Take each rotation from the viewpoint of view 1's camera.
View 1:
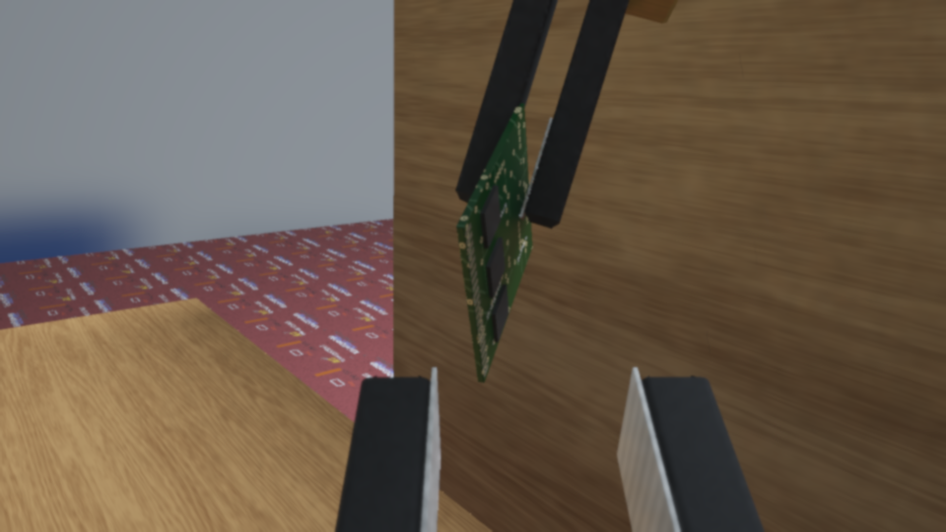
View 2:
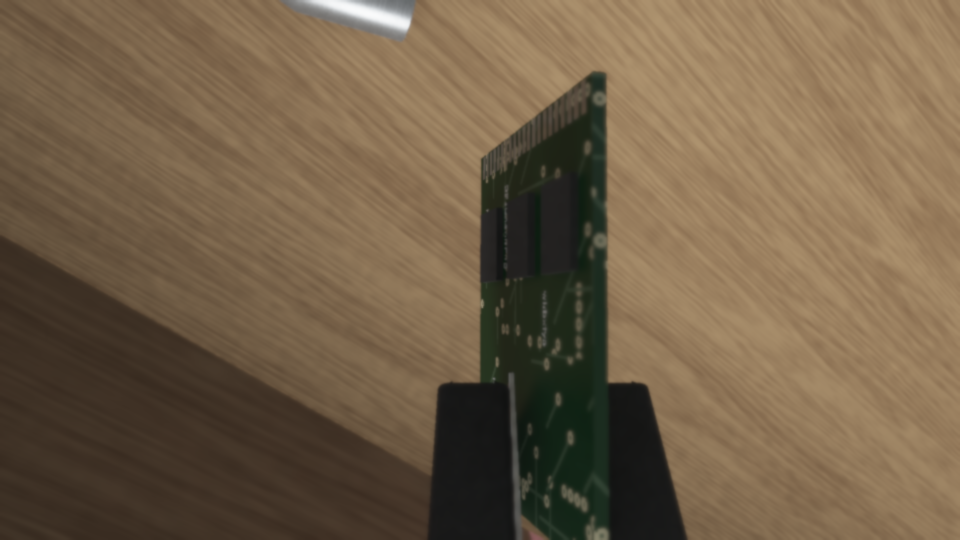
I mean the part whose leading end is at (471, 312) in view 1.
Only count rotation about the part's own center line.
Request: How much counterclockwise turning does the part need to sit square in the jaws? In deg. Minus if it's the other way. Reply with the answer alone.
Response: -15
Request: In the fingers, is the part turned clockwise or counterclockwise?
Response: counterclockwise
